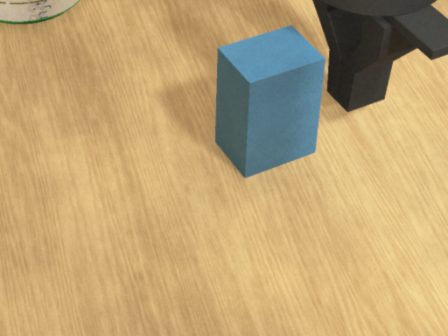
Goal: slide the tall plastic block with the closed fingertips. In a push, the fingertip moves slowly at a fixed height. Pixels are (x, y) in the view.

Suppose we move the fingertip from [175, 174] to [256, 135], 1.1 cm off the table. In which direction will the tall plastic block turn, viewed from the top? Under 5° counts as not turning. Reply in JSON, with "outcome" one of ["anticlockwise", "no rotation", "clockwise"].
{"outcome": "no rotation"}
